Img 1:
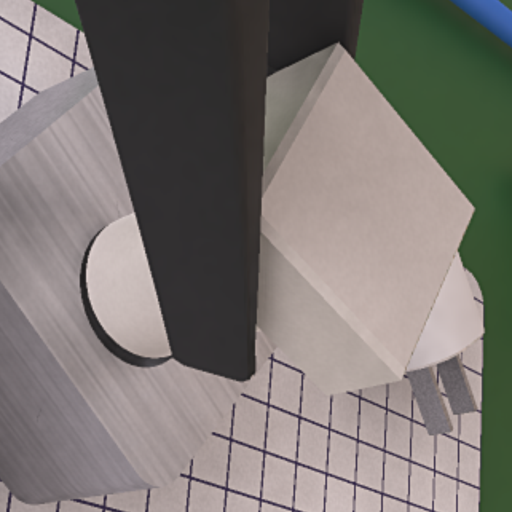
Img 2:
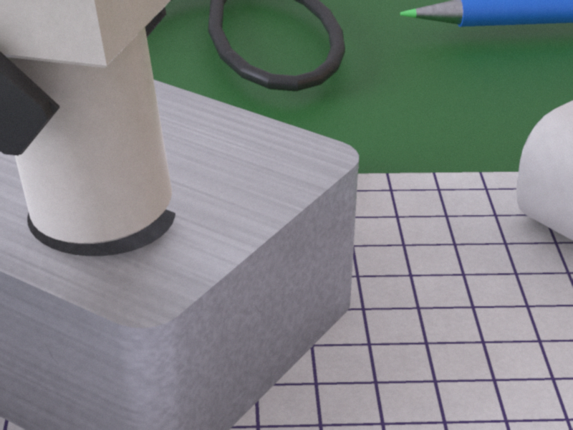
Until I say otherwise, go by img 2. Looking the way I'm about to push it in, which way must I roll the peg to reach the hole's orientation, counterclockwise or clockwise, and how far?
Clockwise, 12°.
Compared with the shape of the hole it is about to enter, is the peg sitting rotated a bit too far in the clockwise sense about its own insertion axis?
No
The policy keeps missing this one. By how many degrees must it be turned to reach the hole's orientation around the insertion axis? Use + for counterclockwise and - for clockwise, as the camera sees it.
-12°
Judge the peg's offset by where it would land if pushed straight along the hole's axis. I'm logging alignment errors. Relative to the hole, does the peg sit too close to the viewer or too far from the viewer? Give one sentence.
It sits too far from the viewer.
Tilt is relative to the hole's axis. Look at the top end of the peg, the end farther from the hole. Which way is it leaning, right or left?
Left
